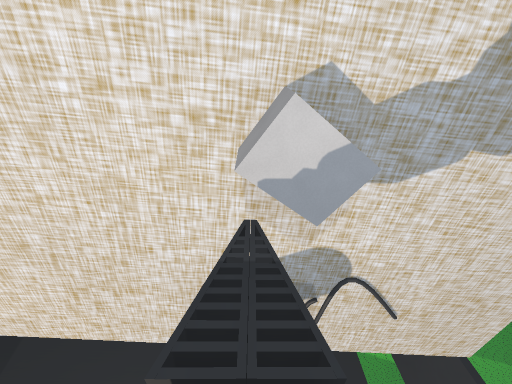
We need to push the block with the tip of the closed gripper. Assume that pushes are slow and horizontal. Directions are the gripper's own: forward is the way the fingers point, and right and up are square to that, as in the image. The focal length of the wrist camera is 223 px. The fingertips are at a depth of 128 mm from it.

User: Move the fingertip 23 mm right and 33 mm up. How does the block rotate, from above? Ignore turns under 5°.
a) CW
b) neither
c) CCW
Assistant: b

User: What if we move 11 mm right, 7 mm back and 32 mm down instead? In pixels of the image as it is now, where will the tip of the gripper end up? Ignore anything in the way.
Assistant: (268, 273)

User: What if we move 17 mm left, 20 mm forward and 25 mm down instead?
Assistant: (226, 236)
